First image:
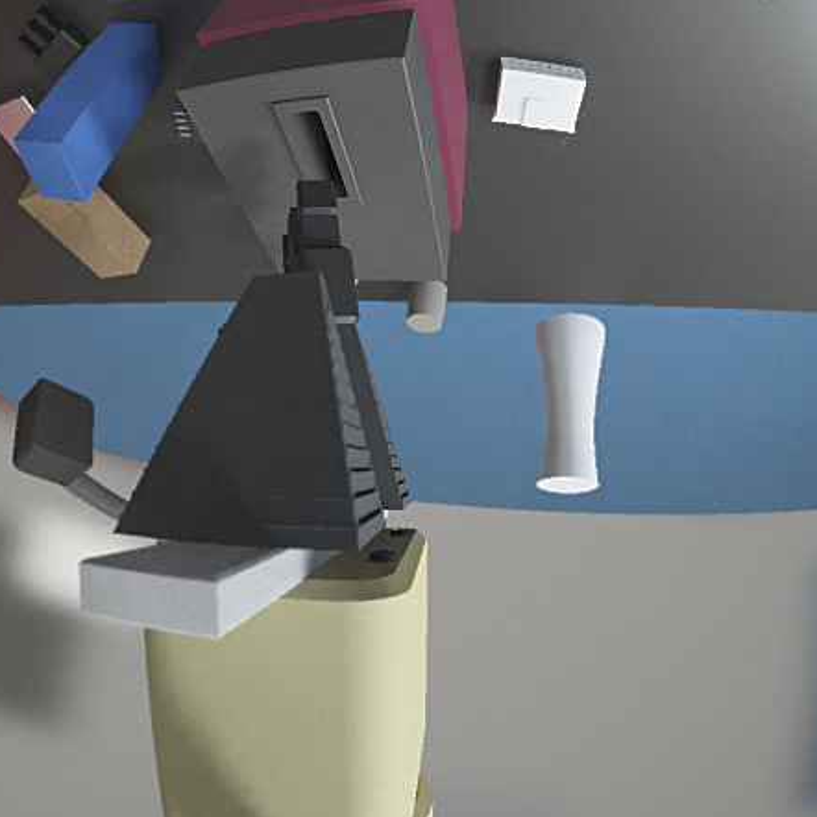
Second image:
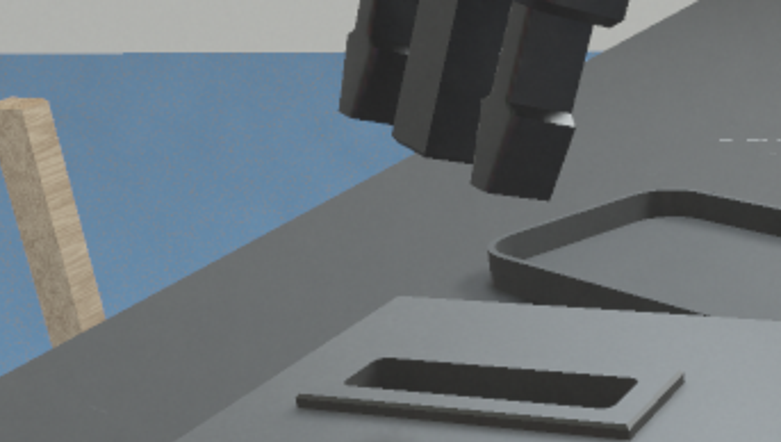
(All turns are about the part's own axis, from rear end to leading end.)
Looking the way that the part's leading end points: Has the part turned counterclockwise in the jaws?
no

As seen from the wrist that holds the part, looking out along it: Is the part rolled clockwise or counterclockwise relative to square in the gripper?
clockwise

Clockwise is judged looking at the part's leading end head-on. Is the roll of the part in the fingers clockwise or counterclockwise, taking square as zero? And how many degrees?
counterclockwise, 24 deg
